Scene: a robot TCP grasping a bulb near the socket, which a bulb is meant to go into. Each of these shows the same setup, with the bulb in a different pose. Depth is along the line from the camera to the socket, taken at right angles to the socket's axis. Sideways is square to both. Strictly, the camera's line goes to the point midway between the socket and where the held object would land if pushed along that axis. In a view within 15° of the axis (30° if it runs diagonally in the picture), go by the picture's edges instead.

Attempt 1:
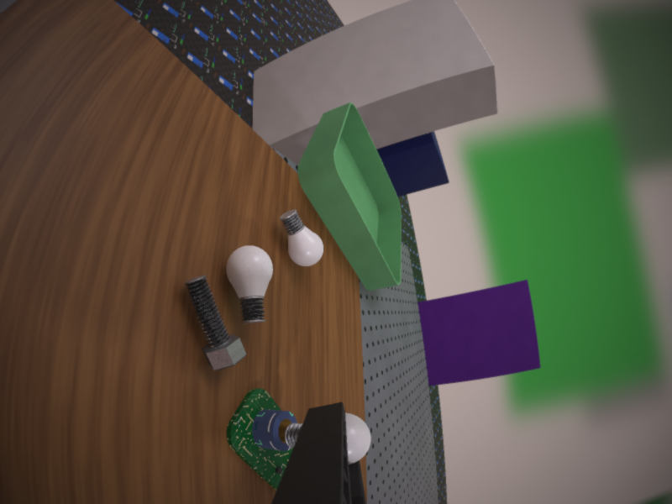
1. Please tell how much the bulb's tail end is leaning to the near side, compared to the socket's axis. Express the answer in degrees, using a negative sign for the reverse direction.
-1
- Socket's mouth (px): (286, 431)
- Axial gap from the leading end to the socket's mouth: 9.3 mm

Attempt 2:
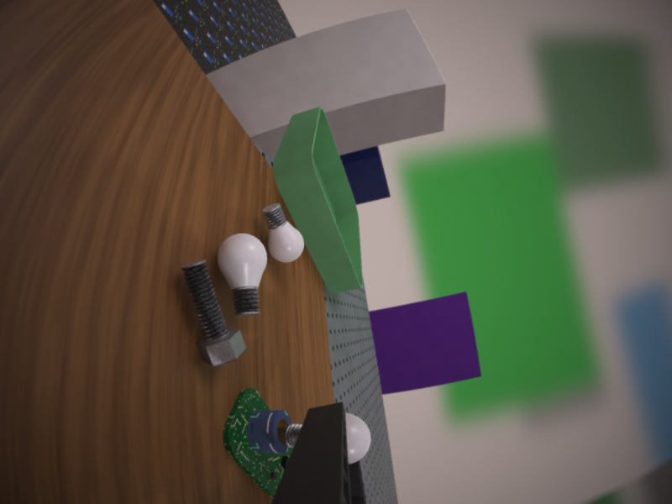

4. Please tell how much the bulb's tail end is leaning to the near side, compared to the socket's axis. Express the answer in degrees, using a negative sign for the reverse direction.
+11
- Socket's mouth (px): (283, 431)
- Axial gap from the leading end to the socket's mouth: 3.5 mm

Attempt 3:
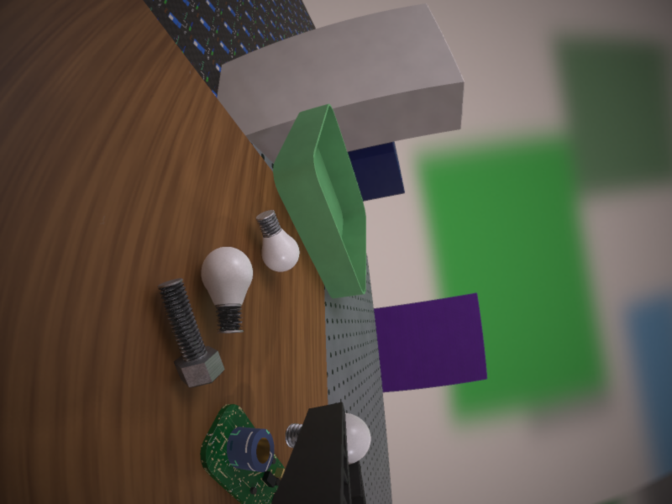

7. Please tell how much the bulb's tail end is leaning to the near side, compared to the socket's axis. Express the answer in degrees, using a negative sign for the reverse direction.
+10
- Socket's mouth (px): (263, 450)
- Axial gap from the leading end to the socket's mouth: 12.4 mm

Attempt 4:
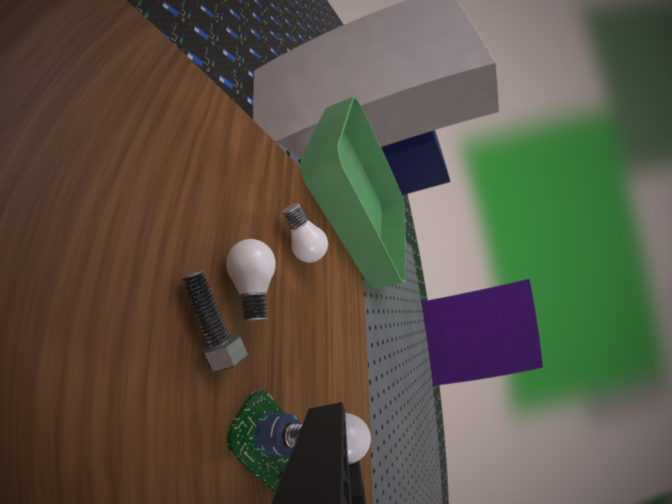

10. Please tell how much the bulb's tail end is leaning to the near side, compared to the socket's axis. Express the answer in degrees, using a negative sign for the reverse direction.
0
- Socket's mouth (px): (290, 435)
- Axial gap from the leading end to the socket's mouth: 1.3 mm

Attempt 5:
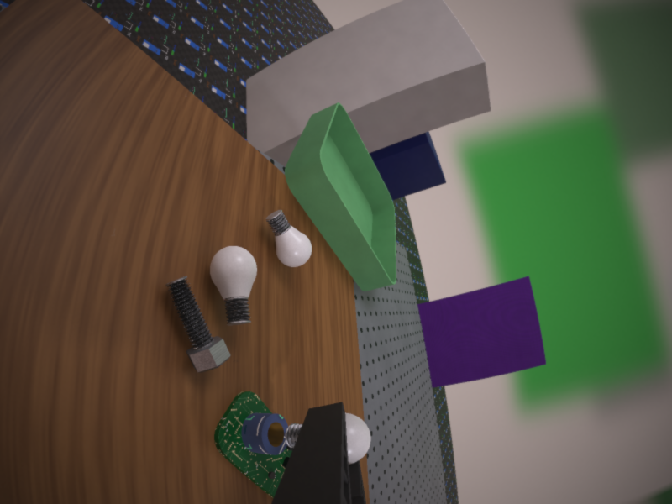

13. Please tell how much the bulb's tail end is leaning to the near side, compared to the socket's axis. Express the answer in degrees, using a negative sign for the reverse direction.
-1
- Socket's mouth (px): (276, 434)
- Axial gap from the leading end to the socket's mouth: 10.8 mm

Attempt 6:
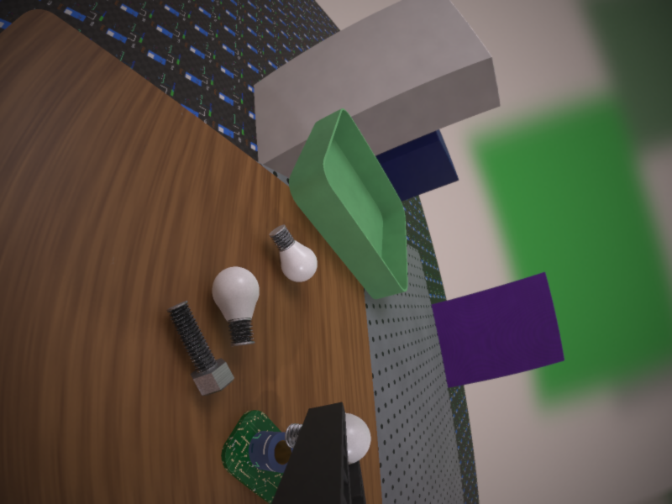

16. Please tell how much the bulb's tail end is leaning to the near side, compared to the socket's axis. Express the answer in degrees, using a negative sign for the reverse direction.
-5
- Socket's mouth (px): (282, 452)
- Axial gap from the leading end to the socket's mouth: 9.7 mm

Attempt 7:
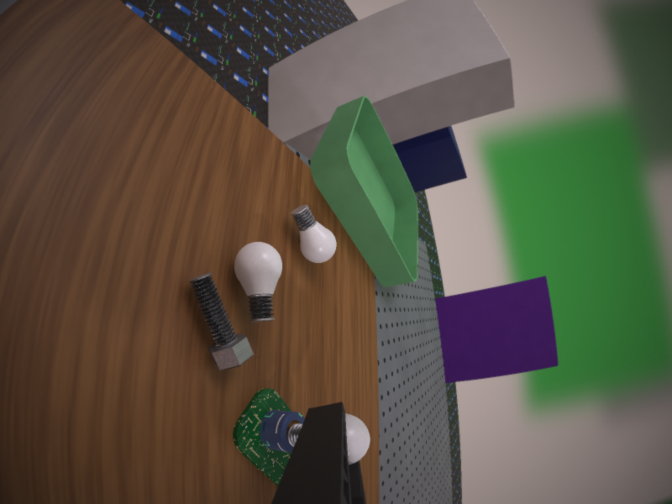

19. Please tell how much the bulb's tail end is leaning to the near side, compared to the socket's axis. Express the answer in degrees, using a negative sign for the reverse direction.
+5
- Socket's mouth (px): (294, 432)
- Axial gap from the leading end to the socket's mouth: 2.7 mm

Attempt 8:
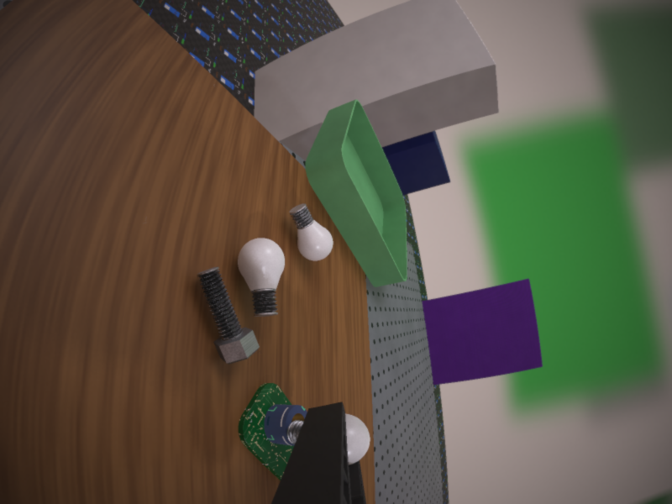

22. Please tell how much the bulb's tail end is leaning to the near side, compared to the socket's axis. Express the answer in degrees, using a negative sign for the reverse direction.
+6
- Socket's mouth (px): (298, 425)
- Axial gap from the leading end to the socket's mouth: 1.9 mm
